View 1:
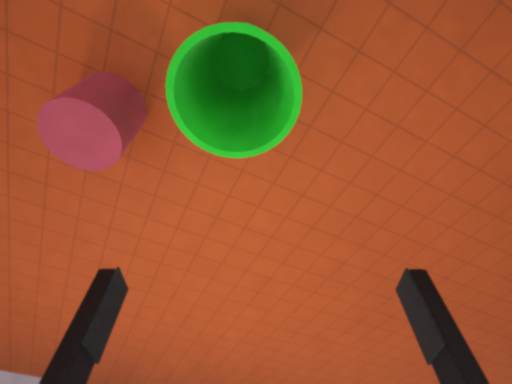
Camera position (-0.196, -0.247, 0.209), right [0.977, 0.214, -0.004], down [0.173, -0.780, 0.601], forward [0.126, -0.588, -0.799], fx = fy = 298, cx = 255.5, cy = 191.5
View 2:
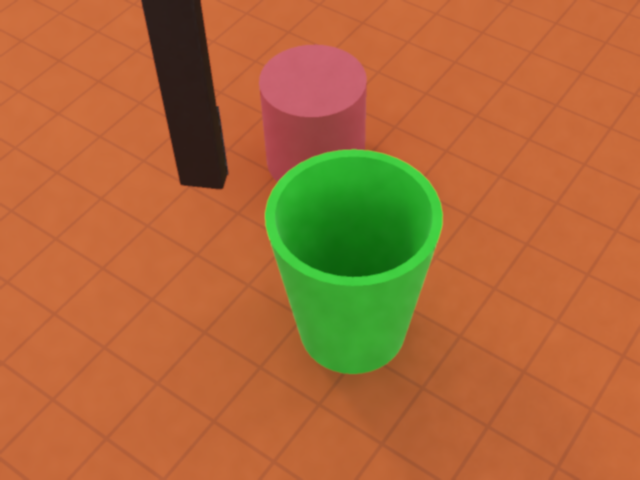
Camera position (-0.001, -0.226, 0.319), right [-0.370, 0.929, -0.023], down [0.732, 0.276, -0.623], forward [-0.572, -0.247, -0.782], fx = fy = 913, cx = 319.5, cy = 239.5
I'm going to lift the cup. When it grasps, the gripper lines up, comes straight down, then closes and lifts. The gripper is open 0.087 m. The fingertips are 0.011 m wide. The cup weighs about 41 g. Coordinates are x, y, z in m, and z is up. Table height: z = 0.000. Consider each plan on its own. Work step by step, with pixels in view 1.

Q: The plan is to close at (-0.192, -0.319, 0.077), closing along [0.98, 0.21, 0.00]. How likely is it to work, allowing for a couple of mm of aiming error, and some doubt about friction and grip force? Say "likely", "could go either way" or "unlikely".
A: Open fingertips: (145, 144) and (321, 145)
Their height above the table: 0.077 m
Way in: clear.
Between the pads: nothing. They close 0.004 m short of it.
Answer: unlikely

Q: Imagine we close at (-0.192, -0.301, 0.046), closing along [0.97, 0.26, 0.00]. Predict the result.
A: Open fingertips: (164, 92) and (323, 85)
Their height above the table: 0.046 m
Way in: clear.
The fingers overlap it by 0.027 m from their tips.
Width at the pads: 0.060 m
Once gripped, the pads press on it about 5° from head-on.
Weight: about 41 g
Center of mass: (238, 75), 0.004 m horizontally from the middle of where it's gripped
The pads can hold that.
Answer: It's held firmly, and lifts cleanly.
